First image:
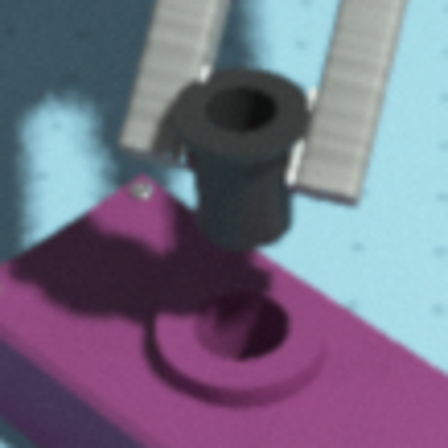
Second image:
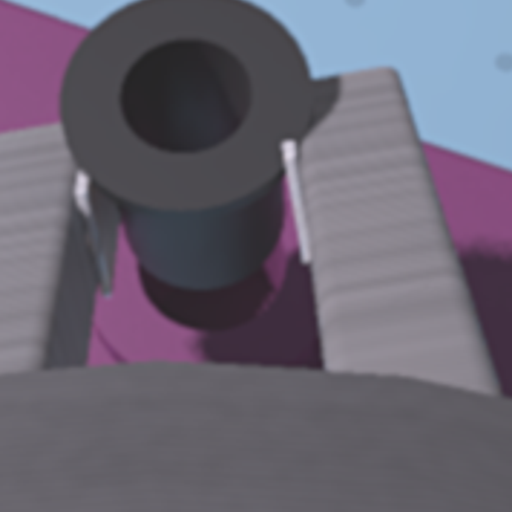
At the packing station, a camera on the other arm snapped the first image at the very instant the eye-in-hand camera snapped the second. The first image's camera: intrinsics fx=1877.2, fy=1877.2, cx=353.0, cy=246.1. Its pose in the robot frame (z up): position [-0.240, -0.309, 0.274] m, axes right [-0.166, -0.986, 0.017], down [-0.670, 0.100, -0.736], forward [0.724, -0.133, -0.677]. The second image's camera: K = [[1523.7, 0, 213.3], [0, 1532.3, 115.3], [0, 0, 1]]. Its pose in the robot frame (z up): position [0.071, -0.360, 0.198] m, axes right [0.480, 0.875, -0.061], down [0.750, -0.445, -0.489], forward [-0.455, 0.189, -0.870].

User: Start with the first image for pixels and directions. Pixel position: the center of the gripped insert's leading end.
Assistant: (245, 217)
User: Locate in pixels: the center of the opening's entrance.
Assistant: (241, 325)
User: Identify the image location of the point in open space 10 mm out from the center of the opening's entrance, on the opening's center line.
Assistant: (240, 285)
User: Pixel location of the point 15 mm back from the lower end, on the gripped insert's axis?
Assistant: (242, 151)
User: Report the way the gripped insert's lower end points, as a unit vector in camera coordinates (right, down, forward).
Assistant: [-0.02, 0.73, 0.68]
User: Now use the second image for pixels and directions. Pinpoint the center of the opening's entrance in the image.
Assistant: (211, 261)
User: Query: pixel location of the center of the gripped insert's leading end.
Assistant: (203, 212)
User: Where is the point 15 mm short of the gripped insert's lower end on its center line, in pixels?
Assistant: (193, 143)
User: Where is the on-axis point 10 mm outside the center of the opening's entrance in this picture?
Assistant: (205, 225)
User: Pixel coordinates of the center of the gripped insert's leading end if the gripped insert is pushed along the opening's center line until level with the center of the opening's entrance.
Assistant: (216, 296)
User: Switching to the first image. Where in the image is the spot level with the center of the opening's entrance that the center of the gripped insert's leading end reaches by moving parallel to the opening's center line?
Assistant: (247, 308)
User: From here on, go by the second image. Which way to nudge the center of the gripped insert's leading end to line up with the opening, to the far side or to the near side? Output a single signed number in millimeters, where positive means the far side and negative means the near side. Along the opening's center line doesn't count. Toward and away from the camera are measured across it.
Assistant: +4.5
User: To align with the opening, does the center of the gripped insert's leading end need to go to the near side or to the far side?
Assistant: Far side
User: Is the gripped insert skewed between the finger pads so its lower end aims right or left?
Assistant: Left
